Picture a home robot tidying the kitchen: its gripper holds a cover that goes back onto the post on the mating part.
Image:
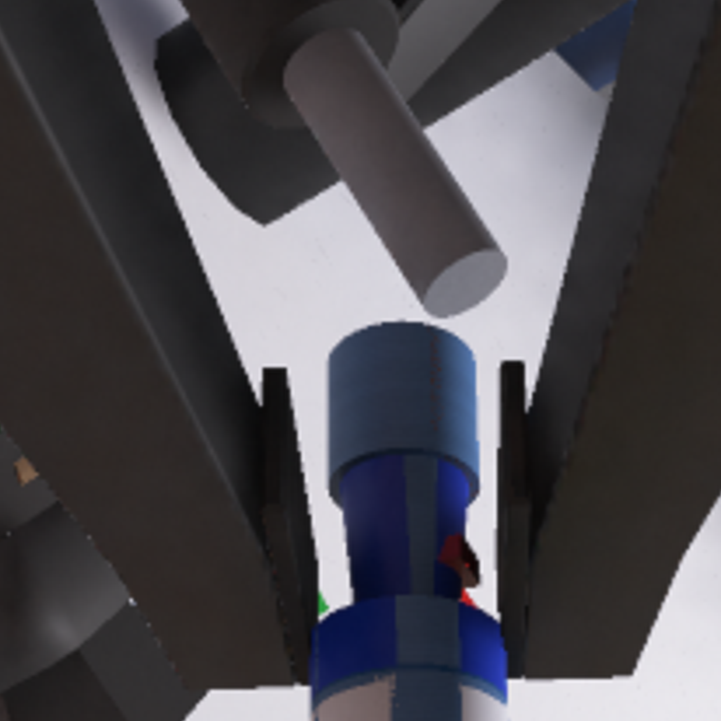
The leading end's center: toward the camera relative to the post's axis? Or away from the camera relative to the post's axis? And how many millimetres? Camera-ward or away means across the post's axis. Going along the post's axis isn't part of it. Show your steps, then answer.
Leading end at (401, 363), post at (466, 284)
Gap along the axis ≈ 4.6 mm
Pushed straight on, it lands at (375, 320)
Its miss has a component of 20.3 px toward the camera
Scale that way ≈ 5.96 px/mm
Offset = 20.3 / 5.96 = 3.4 mm
Final answer: 3.4 mm toward
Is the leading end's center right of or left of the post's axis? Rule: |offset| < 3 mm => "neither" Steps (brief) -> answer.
Leading end at (401, 363), post at (466, 284)
Gap along the axis ≈ 4.6 mm
Pushed straight on, it lands at (375, 320)
Its miss has a component of 96.0 px left
Scale that way ≈ 12.0 px/mm
Offset = 96.0 / 12.0 = 8.0 mm
Final answer: left
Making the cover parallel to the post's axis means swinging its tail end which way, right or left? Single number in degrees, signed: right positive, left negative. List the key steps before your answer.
Leading end at (401, 363)
30 mm back along its center line: (408, 694)
If it were straight, that would be at (584, 657)
The difference has a component of 164.2 px left
At about 12.87 px/mm, that's 164.2 / 12.87 = 12.8 mm
Its tail end leans asin(12.8 / 30) = 25° that way, so its leading end points right
Final answer: 25
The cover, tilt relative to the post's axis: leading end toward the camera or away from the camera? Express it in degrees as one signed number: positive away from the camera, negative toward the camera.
11
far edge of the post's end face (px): (477, 305)
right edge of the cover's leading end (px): (471, 346)
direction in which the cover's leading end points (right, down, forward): [-0.04, -0.93, 0.36]
